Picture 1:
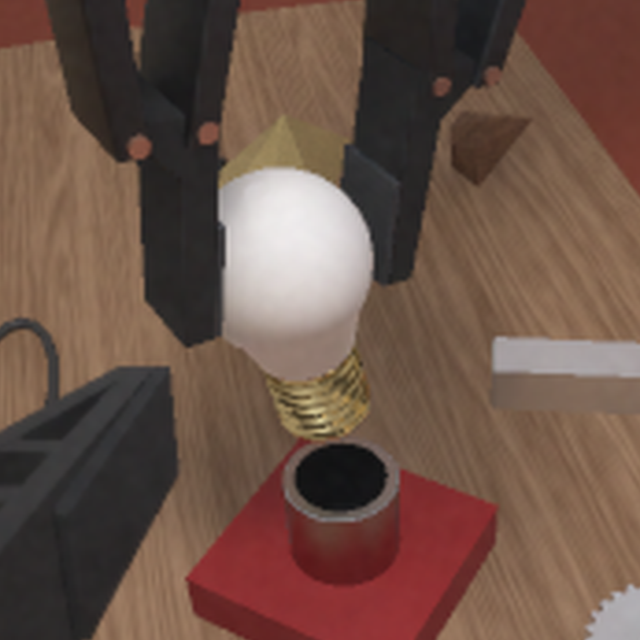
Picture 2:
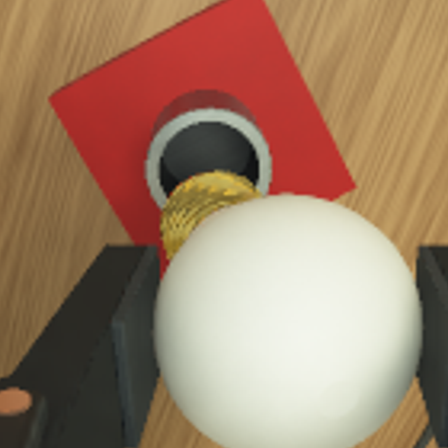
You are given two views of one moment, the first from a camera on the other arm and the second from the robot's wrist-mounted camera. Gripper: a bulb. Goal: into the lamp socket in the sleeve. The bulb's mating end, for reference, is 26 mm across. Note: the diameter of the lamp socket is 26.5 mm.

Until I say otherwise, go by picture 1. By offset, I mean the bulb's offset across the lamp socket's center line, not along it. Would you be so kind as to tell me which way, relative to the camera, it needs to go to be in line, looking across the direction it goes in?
Toward the camera
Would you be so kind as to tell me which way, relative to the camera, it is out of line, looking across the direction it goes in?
Away from the camera
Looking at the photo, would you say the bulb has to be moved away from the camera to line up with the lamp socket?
No
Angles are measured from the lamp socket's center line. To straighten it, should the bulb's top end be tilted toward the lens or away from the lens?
Away from the lens, 5 degrees.
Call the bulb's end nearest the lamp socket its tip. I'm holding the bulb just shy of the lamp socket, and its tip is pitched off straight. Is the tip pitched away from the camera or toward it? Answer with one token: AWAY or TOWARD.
AWAY
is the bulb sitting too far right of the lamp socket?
no
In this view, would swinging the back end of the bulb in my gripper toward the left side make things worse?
Yes
